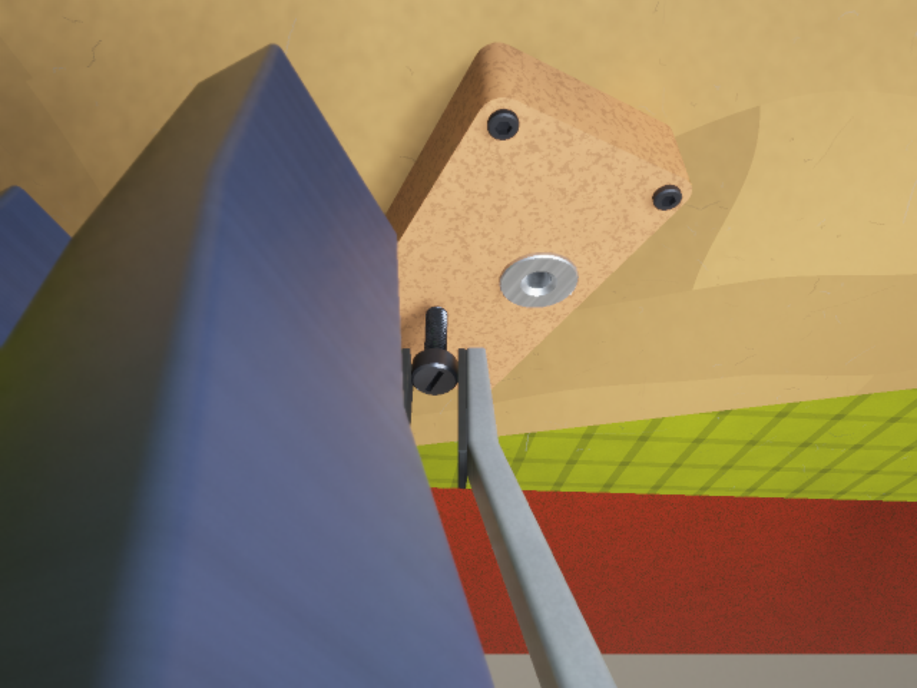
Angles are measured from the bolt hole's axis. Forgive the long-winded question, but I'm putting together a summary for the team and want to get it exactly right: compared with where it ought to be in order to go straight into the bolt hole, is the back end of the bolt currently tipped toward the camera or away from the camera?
Toward
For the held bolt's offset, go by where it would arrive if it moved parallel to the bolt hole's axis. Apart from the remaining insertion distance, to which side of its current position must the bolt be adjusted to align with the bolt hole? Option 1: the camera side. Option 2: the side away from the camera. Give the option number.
1
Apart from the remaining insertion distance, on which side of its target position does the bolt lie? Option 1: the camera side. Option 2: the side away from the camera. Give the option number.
2
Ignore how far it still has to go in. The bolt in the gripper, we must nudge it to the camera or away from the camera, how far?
To the camera, 7.2 mm.
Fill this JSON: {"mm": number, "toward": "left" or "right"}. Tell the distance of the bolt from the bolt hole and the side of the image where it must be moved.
{"mm": 27.5, "toward": "right"}
